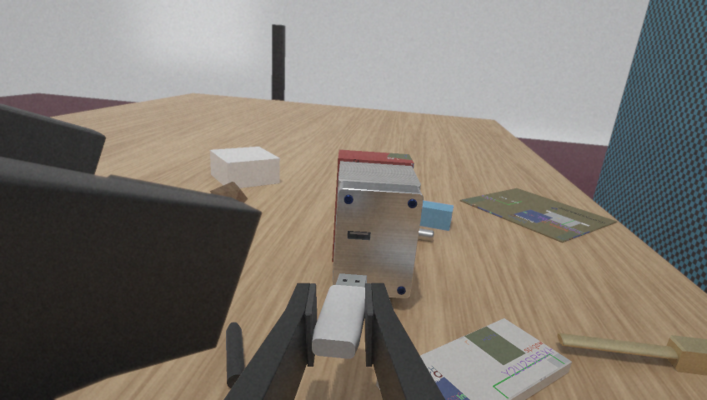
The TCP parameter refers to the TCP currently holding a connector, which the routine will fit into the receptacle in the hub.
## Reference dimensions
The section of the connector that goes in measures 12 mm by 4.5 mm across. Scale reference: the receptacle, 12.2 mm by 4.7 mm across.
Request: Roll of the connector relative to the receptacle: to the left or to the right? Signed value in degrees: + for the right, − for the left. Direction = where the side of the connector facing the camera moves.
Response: -4
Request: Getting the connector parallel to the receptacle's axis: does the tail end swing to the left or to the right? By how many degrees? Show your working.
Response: Tip at [353, 278]
30 mm back along its center line: [341, 319]
If it were straight, that would be at [353, 320]
The difference has a component of 11.8 px to the left
At about 2.74 px/mm, that's 11.8 / 2.74 = 4.3 mm
Its tail end leans asin(4.3 / 30) = 8° that way, so its tip points to the right
Answer: right, 8°
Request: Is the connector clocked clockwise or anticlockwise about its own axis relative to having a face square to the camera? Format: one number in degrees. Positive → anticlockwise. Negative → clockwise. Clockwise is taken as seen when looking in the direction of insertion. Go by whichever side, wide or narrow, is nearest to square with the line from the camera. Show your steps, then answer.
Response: Across its tip, its midline runs from [339, 277] to [366, 279]
Square to the camera, that would run from [339, 274] to [366, 282]
So it's rolled about 14° anticlockwise
Answer: 14
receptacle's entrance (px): [358, 235]
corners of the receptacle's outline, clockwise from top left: [347, 230], [370, 232], [370, 240], [347, 238]
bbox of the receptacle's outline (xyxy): [347, 230, 370, 240]
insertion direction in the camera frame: [0.00, -0.35, 0.94]
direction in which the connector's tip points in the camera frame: [0.14, -0.34, 0.93]
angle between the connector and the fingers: 8°
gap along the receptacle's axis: 42.5 mm
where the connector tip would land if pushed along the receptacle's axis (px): [353, 237]
